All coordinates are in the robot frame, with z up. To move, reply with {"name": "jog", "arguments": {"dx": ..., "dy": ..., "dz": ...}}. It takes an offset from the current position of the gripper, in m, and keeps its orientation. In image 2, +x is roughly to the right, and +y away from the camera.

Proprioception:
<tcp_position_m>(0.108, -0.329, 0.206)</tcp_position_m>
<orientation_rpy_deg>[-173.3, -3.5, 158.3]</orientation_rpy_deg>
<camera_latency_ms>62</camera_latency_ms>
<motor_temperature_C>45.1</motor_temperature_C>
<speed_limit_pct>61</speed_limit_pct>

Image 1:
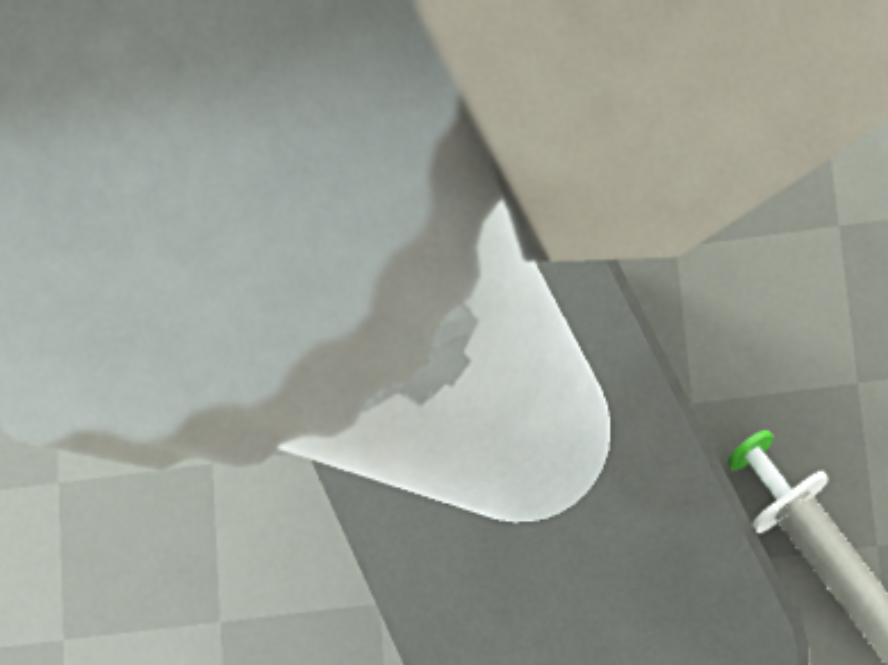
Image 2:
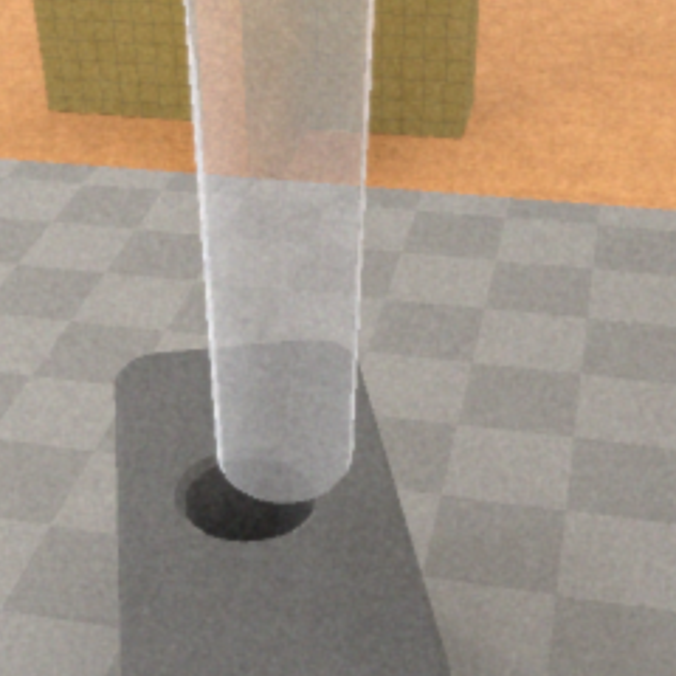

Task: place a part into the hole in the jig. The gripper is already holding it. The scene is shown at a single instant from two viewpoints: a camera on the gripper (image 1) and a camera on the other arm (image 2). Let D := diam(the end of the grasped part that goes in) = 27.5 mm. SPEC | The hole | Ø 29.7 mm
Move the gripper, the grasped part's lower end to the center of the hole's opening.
{"name": "jog", "arguments": {"dx": -0.008, "dy": 0.015, "dz": -0.022}}
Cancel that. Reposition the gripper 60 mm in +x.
{"name": "jog", "arguments": {"dx": 0.060, "dy": 0.000, "dz": 0.000}}
